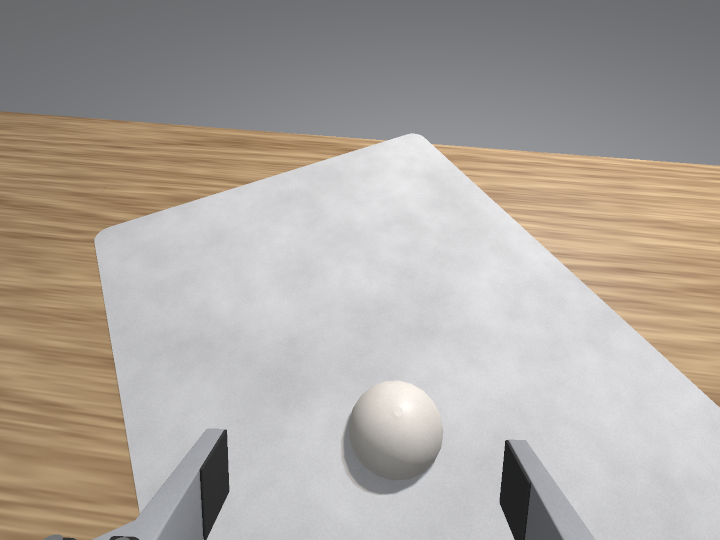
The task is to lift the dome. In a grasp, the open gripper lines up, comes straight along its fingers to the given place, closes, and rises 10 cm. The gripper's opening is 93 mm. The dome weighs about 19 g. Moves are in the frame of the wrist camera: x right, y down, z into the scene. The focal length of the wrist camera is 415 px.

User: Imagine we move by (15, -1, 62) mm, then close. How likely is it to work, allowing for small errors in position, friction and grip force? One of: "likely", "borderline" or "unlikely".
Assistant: unlikely

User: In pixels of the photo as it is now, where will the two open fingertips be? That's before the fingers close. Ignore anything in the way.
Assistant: (298, 401) and (489, 407)
